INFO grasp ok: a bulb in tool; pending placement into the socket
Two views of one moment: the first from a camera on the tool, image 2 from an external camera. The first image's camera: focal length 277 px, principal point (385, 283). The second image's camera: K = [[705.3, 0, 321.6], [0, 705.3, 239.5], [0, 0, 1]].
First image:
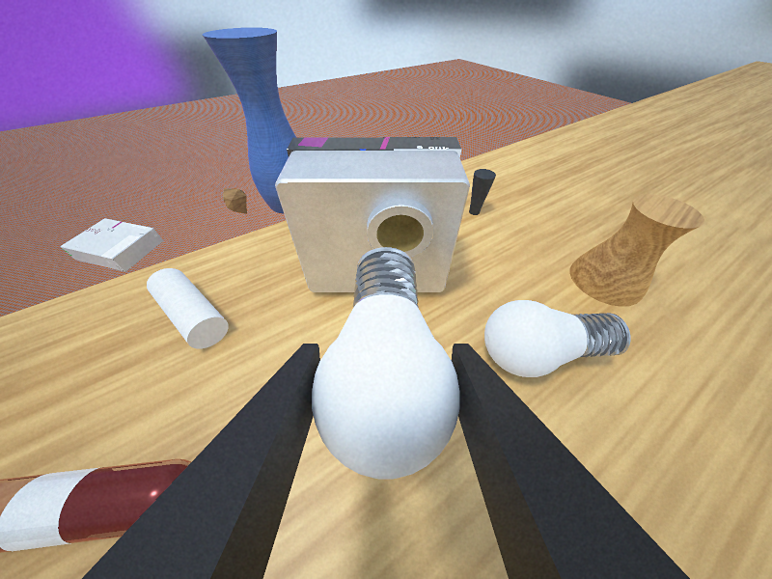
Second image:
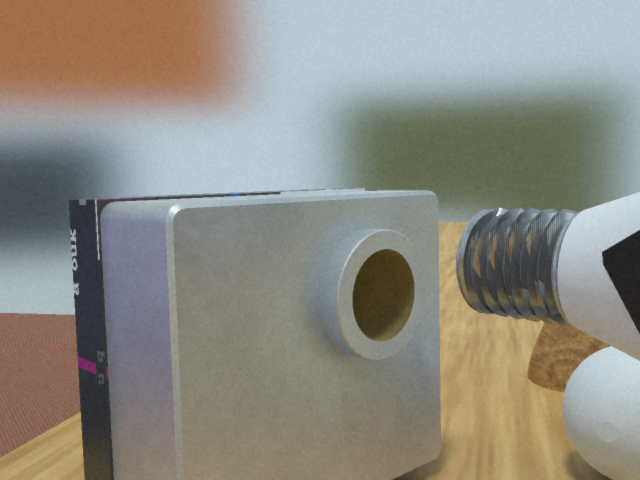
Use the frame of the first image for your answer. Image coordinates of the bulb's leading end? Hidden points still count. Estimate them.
(385, 267)

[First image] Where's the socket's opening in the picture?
(400, 234)

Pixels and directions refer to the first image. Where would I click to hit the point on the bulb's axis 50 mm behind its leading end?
(385, 377)

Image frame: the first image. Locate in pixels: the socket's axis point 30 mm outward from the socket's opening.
(402, 272)

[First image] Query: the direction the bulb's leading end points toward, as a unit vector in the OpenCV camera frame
[0.00, -0.75, 0.66]

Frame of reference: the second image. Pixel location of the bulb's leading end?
(485, 260)

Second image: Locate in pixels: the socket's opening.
(384, 295)

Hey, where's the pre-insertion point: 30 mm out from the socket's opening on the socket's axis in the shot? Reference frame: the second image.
(470, 307)

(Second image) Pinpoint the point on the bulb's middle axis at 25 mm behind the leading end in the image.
(583, 268)

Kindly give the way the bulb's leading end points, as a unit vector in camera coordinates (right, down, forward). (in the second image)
[-0.68, -0.05, 0.73]

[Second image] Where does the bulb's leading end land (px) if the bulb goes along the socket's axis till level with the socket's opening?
(364, 250)

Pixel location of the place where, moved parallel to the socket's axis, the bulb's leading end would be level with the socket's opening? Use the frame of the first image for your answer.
(385, 214)

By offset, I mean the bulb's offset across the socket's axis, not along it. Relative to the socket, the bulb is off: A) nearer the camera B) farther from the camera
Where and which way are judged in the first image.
A

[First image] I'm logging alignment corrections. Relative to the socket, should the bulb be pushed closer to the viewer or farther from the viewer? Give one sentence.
It should be pushed farther from the viewer.

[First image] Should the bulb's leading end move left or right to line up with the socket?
Right

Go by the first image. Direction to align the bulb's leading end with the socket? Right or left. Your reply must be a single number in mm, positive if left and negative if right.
-7.7

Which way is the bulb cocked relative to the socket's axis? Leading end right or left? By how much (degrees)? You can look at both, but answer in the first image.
0.0°

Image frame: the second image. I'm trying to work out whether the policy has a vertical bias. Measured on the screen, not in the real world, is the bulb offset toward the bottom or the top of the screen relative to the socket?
Top

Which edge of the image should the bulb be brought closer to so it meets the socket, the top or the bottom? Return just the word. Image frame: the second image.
bottom
